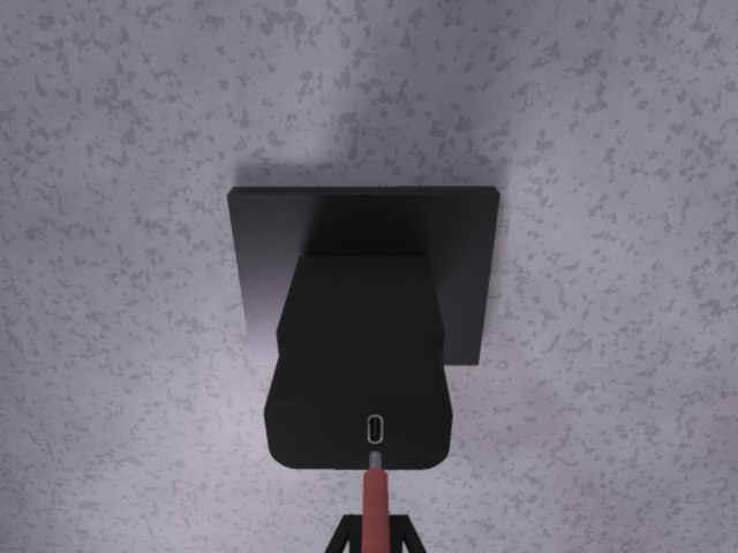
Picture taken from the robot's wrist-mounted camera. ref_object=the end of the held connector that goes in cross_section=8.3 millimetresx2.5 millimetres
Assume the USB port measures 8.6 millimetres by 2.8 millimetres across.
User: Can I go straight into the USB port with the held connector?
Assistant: Yes. It's lined up and straight, so guide it straight in.
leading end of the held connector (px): [375, 463]
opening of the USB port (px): [375, 429]
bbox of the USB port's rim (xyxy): [369, 416, 380, 441]
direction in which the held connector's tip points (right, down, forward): [0.01, -0.48, 0.88]
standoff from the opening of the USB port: 10.2 mm
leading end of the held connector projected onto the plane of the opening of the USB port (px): [375, 429]
